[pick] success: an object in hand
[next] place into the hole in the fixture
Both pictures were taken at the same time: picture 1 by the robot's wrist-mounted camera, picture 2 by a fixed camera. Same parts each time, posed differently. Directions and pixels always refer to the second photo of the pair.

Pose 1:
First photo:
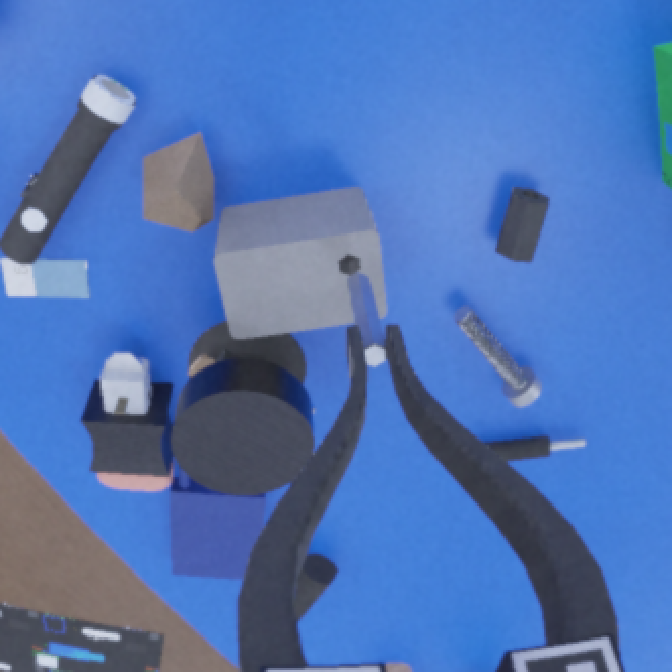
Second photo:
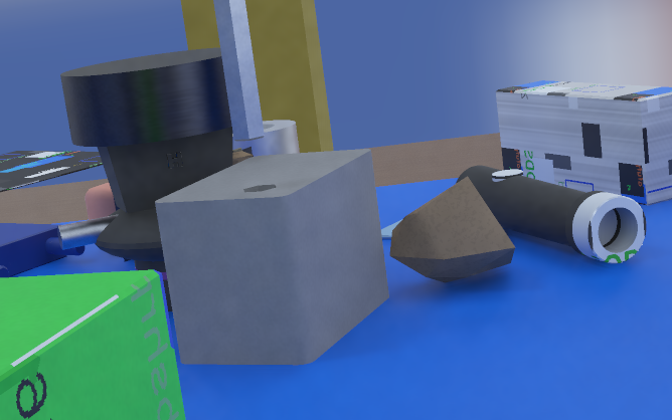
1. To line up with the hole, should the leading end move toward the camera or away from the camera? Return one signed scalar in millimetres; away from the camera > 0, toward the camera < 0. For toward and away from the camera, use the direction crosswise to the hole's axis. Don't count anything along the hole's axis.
1.1

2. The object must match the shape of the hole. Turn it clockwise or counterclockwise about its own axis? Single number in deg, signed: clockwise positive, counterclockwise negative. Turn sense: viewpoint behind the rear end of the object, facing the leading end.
-4

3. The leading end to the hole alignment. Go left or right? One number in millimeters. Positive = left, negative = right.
-0.6

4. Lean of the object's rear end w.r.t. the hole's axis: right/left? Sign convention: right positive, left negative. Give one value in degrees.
0

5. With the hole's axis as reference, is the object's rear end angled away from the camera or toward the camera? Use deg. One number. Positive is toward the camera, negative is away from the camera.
0

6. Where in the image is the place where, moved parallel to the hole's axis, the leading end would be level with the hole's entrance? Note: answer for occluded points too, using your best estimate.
(256, 189)

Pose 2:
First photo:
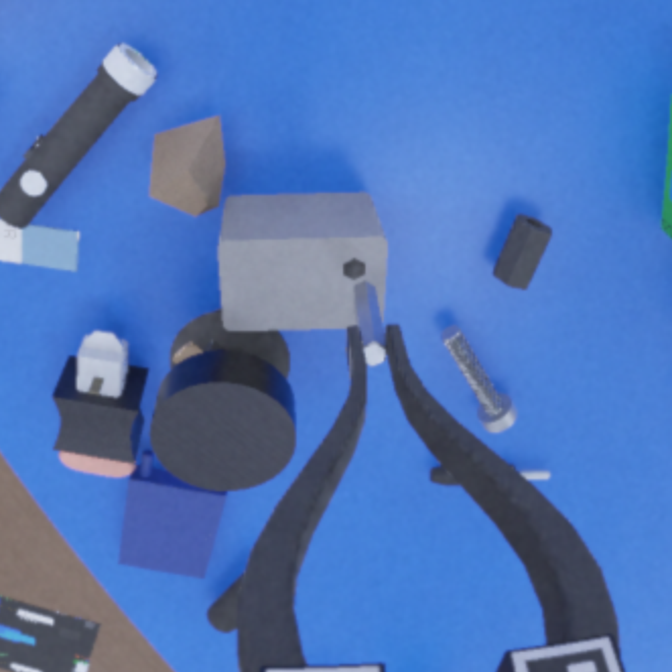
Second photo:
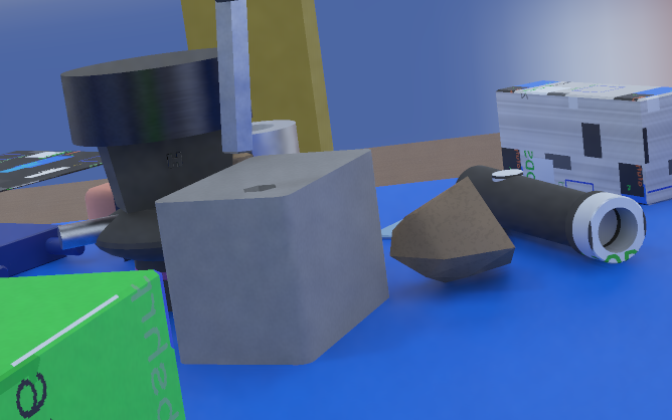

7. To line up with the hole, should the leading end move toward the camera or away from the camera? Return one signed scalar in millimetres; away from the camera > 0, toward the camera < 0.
0.5

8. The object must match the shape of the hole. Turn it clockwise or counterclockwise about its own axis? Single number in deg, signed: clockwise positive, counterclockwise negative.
-4

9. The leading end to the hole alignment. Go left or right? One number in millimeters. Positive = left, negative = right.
-3.4

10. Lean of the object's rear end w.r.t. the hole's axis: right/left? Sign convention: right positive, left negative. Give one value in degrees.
6

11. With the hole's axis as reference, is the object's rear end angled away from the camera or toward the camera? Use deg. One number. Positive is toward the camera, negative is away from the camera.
-1

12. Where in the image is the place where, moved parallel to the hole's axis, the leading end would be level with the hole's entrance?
(243, 191)

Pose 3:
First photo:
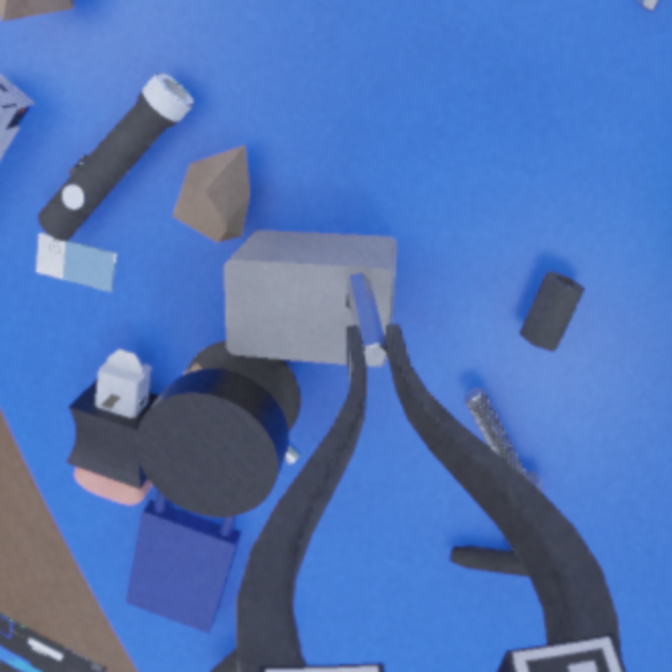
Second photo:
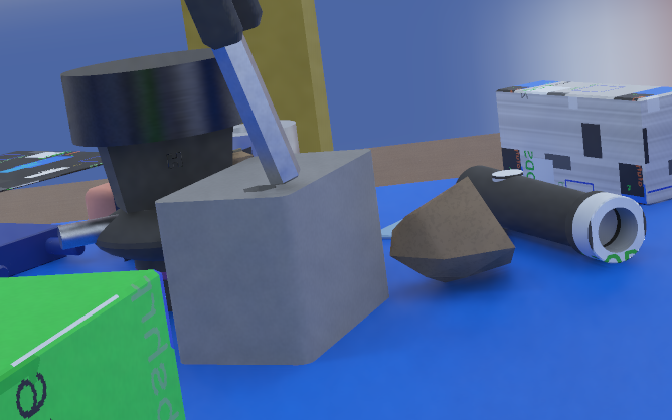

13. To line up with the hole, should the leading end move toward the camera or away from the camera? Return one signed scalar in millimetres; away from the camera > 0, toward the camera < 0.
3.1

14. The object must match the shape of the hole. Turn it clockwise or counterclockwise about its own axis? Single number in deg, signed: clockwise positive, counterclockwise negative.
-15

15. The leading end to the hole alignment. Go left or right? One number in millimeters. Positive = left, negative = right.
5.6

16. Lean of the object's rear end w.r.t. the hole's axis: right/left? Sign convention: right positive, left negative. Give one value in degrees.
-15

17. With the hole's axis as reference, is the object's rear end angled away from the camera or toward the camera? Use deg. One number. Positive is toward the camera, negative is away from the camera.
7

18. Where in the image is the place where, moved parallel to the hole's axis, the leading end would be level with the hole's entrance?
(287, 187)

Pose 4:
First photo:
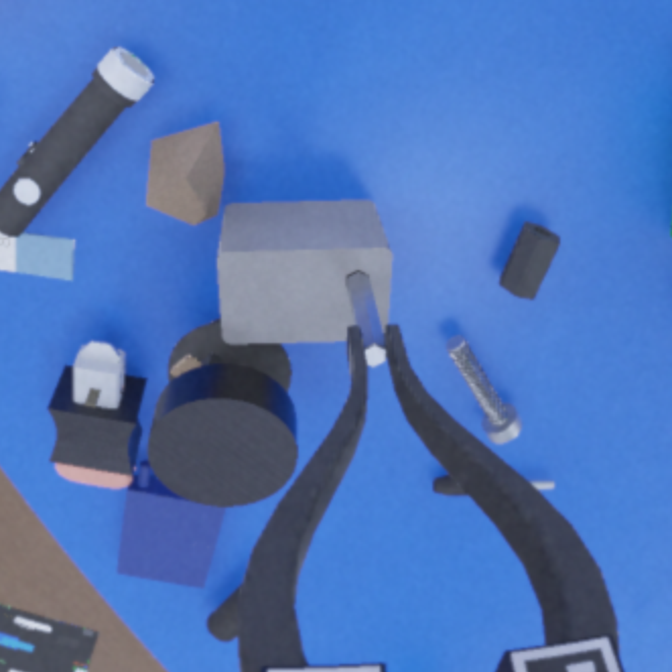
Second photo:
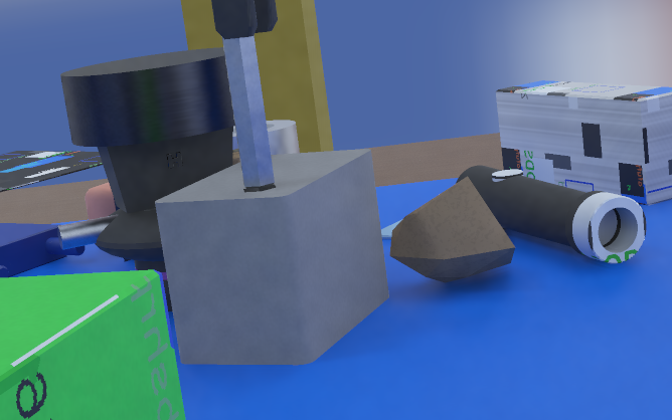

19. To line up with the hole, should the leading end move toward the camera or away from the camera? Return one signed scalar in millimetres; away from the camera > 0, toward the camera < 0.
0.0

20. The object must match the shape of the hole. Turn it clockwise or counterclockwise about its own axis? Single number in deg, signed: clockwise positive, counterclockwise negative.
0

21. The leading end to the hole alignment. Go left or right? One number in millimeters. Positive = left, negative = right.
0.0

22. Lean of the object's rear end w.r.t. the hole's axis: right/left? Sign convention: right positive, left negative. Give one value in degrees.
0

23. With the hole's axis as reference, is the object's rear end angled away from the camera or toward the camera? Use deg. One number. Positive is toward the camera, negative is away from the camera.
0

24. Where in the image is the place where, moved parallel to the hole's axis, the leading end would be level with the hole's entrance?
(259, 188)

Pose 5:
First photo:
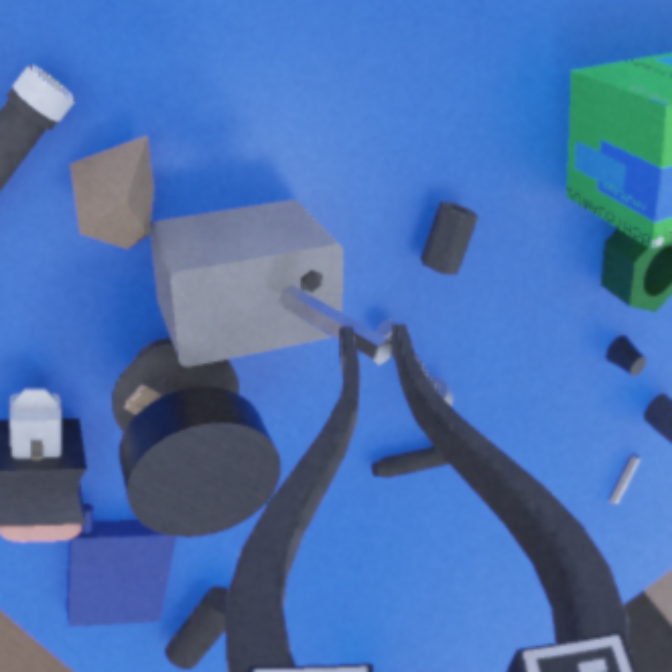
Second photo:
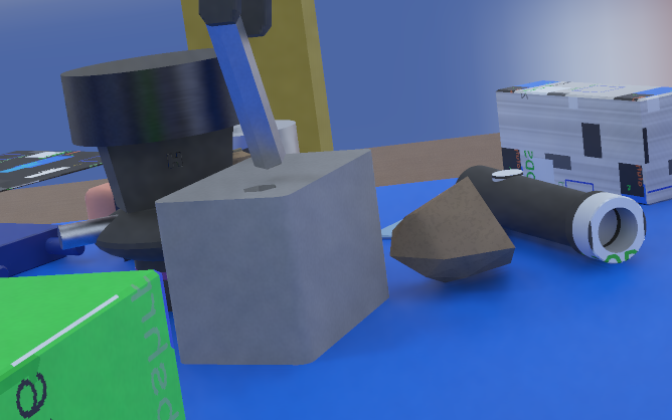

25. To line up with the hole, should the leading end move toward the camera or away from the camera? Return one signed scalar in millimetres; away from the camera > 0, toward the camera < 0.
-8.1

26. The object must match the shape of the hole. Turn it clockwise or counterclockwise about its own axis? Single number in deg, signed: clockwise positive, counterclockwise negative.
-23

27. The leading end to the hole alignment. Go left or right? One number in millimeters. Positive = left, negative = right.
3.0

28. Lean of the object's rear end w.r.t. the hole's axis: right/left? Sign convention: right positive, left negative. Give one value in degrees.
-9

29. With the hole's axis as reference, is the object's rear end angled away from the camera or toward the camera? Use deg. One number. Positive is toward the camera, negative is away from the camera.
19

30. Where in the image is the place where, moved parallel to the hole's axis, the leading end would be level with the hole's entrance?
(273, 179)
